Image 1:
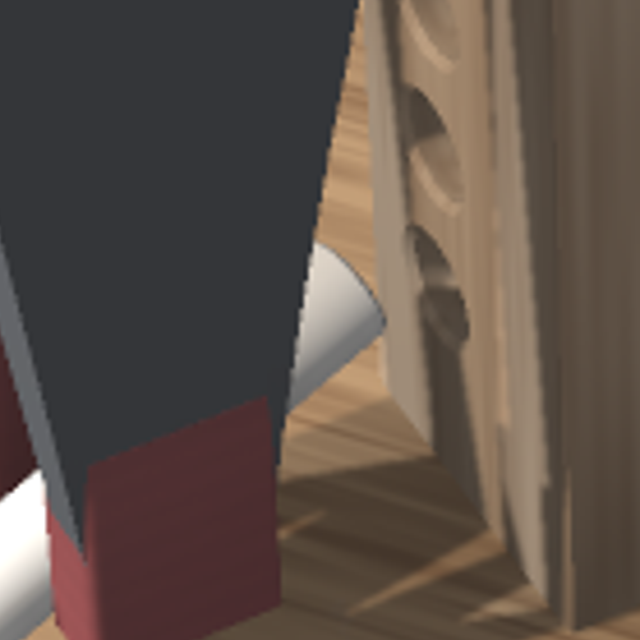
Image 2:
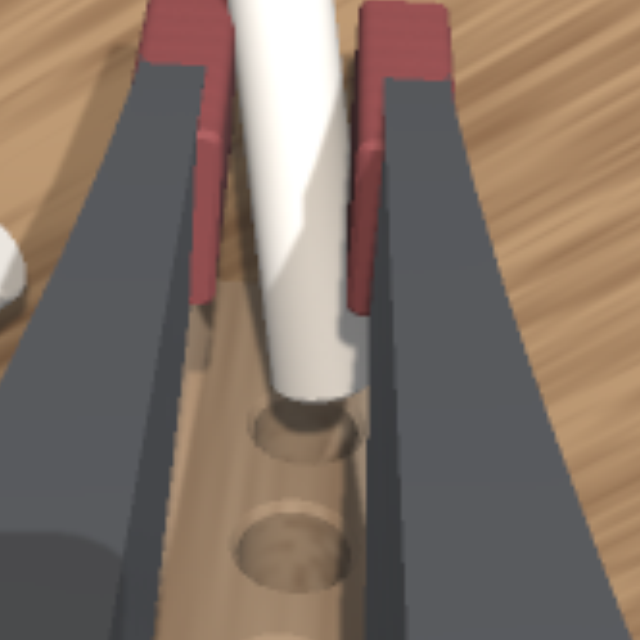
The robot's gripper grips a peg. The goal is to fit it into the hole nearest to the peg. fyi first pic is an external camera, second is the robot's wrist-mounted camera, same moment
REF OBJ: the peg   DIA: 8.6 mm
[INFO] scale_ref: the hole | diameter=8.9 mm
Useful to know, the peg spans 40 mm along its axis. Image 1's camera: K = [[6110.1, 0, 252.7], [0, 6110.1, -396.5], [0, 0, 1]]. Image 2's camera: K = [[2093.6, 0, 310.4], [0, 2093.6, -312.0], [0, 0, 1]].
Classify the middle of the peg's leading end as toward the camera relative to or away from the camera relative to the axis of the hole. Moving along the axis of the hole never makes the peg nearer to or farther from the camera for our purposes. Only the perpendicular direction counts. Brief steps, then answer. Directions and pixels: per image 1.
Image 1: tip at [350, 284], hole at [436, 288]
Image 2: tip at [324, 382], hole at [306, 424]
Let g be the gap along the axis, d the offset away from image 1's camera, and s the offset downward in image 1
s ≈ -2.7 mm
In image 1 it looks 5.7 mm out along the axis: 0.95 g + 0.32 d = 5.7
In image 2 it looks 1.3 mm across the axis (right is positive): 0.67 d - 0.75 s = 1.3
Solving: g = 6.4 mm, d = -1.1 mm
=> Toward
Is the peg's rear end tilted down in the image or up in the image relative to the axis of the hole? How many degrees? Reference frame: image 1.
Down, 17°
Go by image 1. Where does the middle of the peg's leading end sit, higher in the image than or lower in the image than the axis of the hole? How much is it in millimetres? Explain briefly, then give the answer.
Tip at [350, 284], hole at [436, 288]
Gap along the axis ≈ 6.4 mm
Pushed straight in, it lands at [426, 252]
Its miss has a component of 36.3 px up in the image
Scale that way ≈ 13.52 px/mm
Offset = 36.3 / 13.52 = 2.7 mm
=> Higher, 2.7 mm
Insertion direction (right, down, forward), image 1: [0.89, -0.33, 0.33]
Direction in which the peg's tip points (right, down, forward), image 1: [0.75, -0.60, 0.29]
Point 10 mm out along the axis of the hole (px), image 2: [313, 325]
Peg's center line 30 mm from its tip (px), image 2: [283, 28]
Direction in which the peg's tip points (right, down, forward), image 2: [0.11, 0.99, 0.08]
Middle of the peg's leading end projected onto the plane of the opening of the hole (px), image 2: [320, 445]
